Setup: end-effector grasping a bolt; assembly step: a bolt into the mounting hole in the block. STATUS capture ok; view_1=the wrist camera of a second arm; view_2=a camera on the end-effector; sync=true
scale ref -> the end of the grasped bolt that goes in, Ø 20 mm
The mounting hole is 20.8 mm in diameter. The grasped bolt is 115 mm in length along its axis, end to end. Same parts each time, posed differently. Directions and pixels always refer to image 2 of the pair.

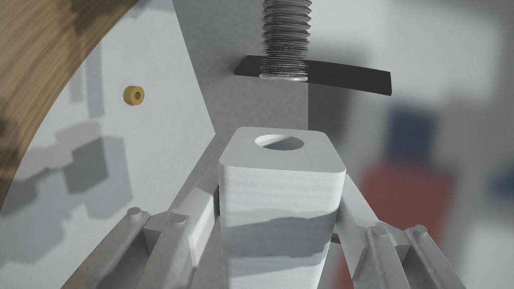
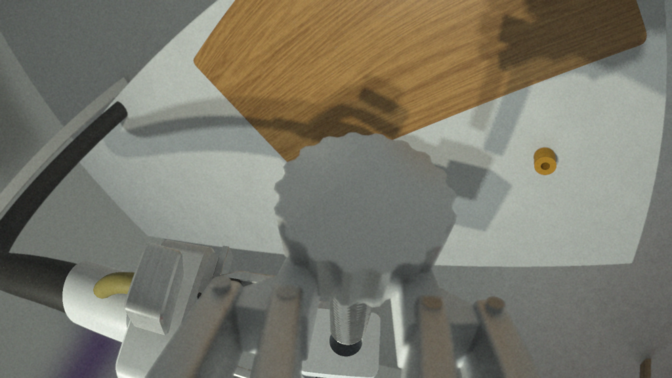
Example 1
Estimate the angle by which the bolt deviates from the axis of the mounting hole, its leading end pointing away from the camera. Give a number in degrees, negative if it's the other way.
0
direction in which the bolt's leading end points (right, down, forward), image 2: [-0.01, 0.67, 0.74]
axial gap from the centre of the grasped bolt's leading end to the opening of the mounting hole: 26 mm

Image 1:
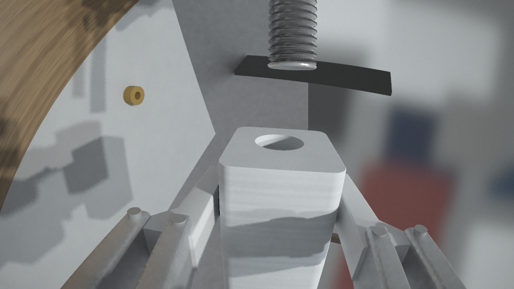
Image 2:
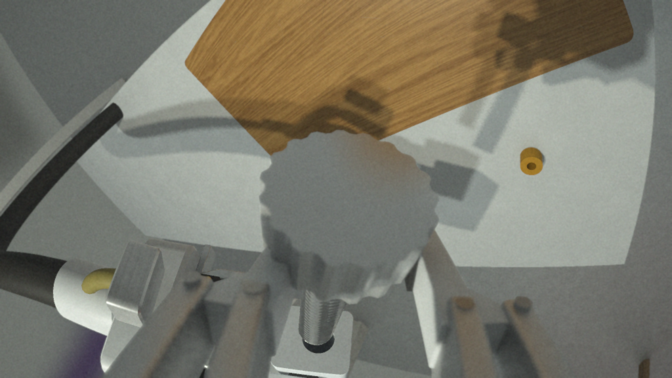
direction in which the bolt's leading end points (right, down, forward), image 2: [-0.13, 0.67, 0.73]
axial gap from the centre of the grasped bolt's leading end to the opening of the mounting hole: 31 mm
